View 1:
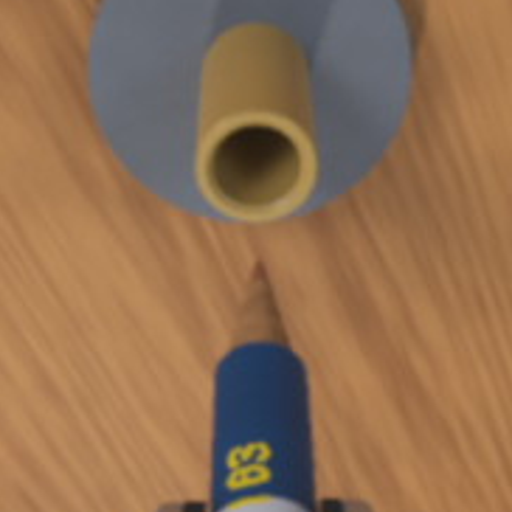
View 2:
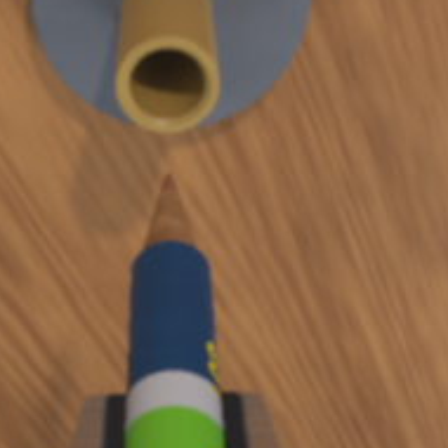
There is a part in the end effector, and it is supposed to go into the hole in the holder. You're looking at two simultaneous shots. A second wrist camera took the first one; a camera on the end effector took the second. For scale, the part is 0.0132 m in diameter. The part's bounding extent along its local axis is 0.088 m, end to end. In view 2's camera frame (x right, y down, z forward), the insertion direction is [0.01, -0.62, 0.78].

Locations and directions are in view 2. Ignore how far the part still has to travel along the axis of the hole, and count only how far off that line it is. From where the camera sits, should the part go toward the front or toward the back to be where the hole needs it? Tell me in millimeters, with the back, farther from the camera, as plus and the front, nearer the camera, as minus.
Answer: -1.3 mm
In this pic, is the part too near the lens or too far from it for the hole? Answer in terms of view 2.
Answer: Too far
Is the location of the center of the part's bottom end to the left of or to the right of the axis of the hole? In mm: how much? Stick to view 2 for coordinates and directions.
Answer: 0.1 mm left
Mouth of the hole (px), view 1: (256, 169)
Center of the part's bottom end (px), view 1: (258, 263)
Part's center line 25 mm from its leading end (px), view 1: (260, 354)
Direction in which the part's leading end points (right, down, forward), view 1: [0.01, -0.62, 0.79]
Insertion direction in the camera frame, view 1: [0.01, -0.62, 0.79]
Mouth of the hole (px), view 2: (167, 87)
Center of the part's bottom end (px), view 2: (168, 176)
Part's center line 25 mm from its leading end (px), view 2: (170, 252)
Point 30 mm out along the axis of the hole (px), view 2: (168, 156)
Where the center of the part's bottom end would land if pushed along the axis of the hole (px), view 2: (167, 92)
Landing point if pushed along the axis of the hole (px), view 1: (256, 162)
